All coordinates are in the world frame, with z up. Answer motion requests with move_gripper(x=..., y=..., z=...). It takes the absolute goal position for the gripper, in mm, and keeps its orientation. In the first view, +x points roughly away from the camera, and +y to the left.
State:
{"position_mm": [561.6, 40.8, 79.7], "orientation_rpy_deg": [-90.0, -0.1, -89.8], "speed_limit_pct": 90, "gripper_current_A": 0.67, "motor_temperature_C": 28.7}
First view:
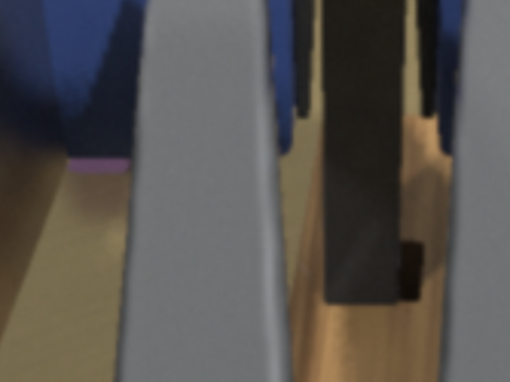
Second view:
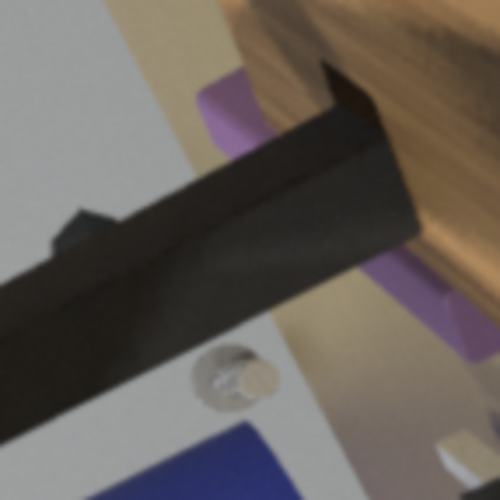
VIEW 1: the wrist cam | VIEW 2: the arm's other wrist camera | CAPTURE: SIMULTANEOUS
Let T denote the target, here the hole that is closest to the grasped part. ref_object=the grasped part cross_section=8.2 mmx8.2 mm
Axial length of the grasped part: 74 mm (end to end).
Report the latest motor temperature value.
28.7 C
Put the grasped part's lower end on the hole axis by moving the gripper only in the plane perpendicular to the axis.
move_gripper(x=562.8, y=38.0, z=79.7)
